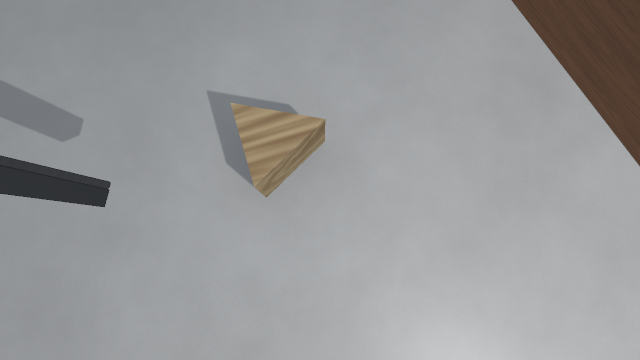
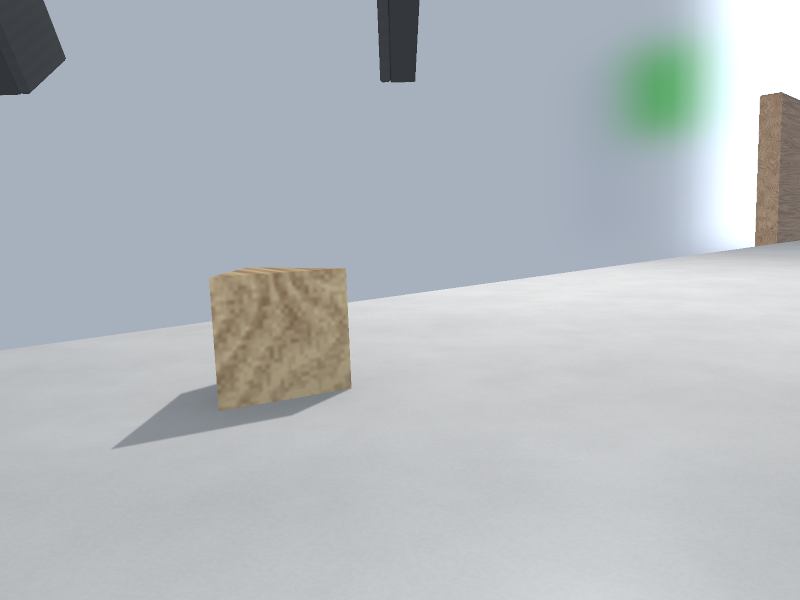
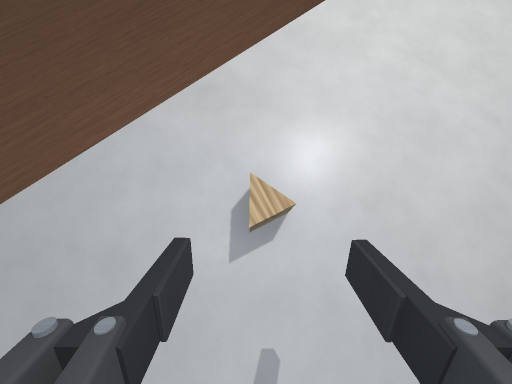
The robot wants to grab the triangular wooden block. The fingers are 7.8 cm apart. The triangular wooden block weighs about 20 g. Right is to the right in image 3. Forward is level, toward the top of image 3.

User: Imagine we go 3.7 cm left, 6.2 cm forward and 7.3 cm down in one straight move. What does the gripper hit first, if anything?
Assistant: The triangular wooden block
